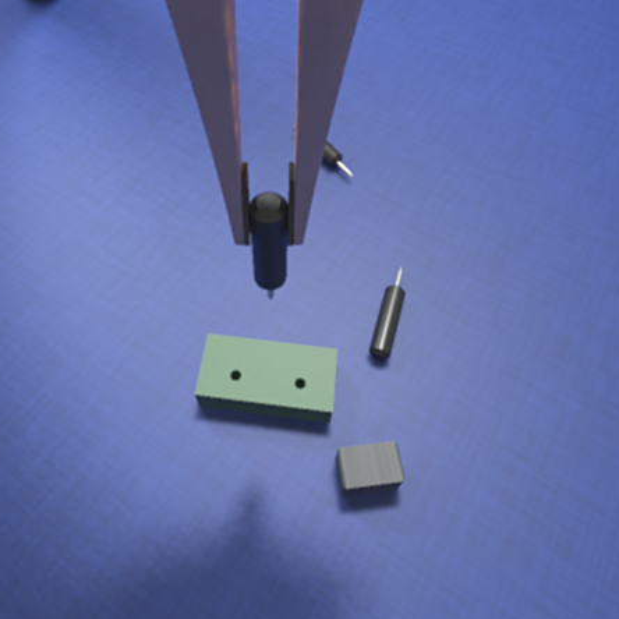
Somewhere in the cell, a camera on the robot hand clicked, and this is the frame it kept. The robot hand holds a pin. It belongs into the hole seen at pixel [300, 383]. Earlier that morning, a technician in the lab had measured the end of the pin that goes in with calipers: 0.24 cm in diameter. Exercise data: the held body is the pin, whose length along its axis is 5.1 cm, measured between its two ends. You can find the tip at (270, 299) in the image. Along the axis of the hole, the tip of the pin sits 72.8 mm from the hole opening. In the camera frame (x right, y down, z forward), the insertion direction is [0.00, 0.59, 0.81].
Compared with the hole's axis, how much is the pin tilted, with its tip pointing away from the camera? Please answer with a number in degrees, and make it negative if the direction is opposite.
0
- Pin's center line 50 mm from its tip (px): (268, 205)
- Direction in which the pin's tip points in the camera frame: [0.00, 0.59, 0.81]
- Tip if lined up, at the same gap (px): (306, 300)
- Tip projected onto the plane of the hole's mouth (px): (272, 382)
